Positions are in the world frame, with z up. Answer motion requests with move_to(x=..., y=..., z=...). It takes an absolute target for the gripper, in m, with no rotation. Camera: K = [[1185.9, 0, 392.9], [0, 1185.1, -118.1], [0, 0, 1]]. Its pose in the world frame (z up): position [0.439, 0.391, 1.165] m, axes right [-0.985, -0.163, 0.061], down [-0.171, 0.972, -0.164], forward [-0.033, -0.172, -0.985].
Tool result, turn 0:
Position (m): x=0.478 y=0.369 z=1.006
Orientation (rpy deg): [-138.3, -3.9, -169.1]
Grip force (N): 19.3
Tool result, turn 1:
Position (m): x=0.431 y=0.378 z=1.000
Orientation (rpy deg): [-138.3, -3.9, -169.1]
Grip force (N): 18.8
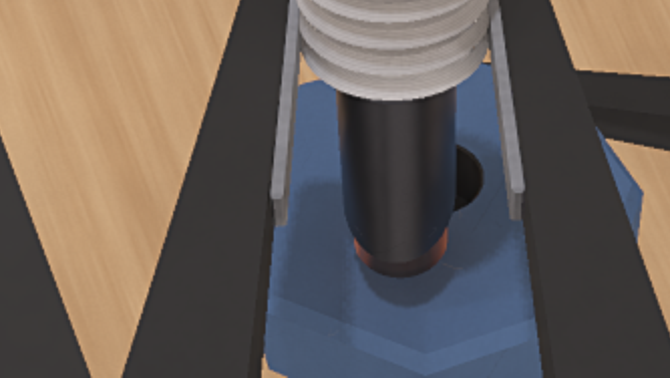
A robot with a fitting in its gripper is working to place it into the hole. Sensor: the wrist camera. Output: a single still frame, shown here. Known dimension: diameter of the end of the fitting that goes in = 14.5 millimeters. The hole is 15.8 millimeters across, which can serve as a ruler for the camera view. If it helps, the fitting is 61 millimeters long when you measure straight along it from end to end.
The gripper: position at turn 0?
x=0.478 y=0.369 z=1.006

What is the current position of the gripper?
x=0.431 y=0.378 z=1.000
